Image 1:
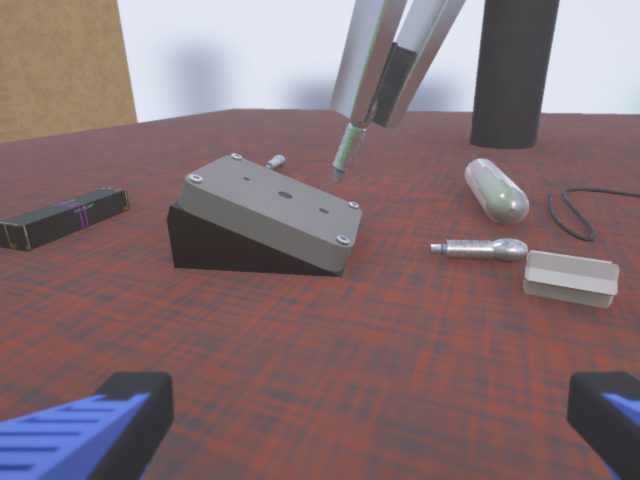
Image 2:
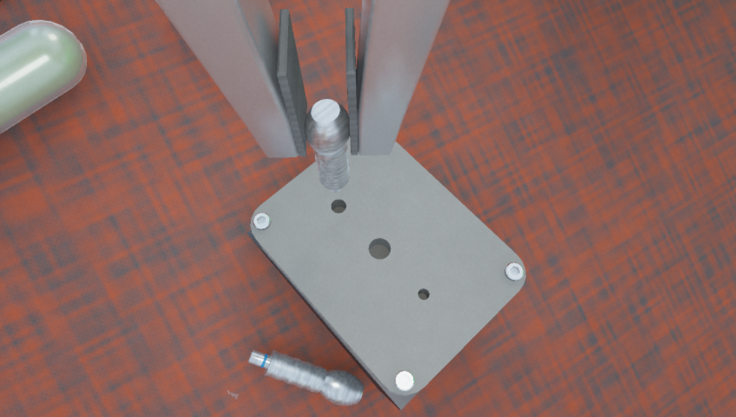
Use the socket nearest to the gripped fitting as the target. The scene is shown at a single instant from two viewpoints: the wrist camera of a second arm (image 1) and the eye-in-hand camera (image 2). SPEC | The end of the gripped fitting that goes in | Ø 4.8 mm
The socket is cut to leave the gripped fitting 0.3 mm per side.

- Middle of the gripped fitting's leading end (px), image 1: (336, 180)
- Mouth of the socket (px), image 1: (323, 211)
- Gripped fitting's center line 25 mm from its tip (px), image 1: (355, 132)
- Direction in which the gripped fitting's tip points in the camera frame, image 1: [-0.35, 0.86, 0.37]
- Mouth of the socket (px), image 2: (338, 206)
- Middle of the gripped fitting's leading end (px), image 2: (335, 185)
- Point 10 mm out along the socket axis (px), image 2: (337, 194)
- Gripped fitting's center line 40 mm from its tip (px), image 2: (326, 118)
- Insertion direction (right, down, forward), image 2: [0.00, 0.37, 0.93]
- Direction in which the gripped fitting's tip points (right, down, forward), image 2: [0.00, 0.36, 0.93]
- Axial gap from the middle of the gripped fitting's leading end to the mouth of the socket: 17 mm
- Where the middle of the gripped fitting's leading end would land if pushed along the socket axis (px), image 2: (338, 206)
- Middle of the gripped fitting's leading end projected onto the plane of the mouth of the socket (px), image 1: (324, 211)
